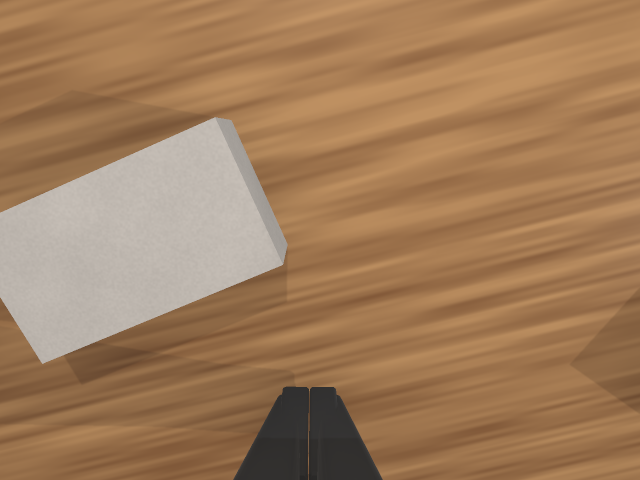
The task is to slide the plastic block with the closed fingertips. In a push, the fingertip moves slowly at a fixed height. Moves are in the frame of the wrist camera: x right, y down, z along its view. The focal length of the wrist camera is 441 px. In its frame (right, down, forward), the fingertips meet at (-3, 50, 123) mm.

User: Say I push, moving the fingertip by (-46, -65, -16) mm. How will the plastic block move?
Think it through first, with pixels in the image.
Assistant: The push goes from (309, 418) to (118, 177).
In the image, it goes mostly up.
The center of mass is at (139, 238). Projected to the push's height, it's at (145, 235).
The push's line passes right of the center of mass.
Pushing up, right of the center of mass, turns it counterclockwise.
Answer: It slides, and turns counterclockwise by about 35° (seen from above).
